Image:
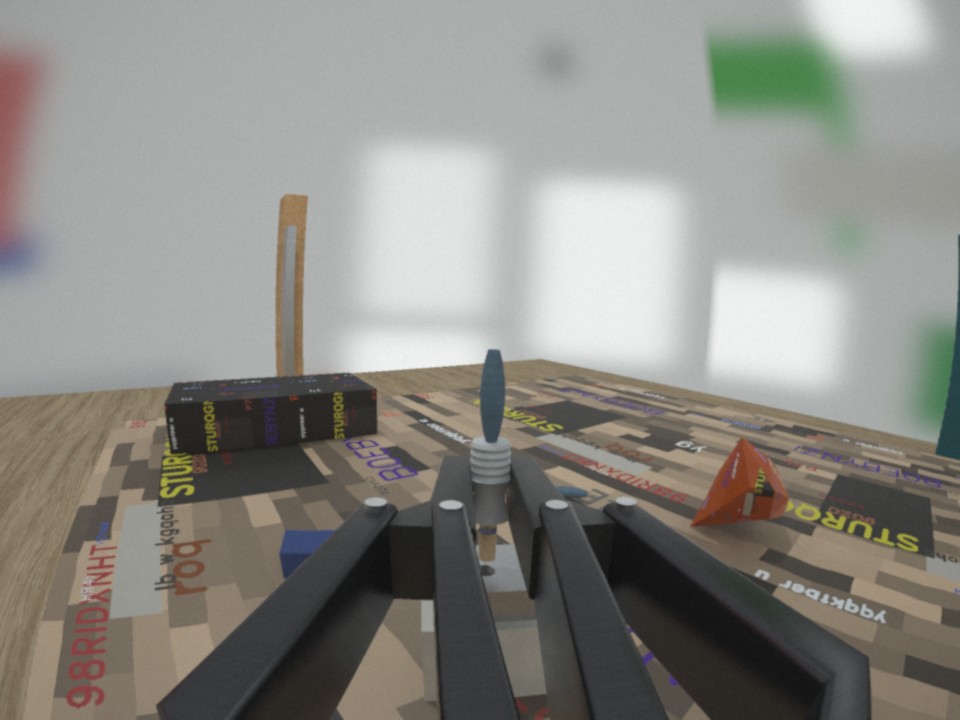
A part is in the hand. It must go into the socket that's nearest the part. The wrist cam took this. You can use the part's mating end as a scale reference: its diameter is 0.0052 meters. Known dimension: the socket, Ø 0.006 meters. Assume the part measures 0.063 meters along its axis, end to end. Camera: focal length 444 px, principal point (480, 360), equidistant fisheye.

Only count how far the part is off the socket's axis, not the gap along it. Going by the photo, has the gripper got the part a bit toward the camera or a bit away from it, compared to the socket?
A bit toward the camera, 1.4 mm.
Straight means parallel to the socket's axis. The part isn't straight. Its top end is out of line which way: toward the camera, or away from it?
away
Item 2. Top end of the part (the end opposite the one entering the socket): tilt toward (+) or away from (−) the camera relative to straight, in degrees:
-4°
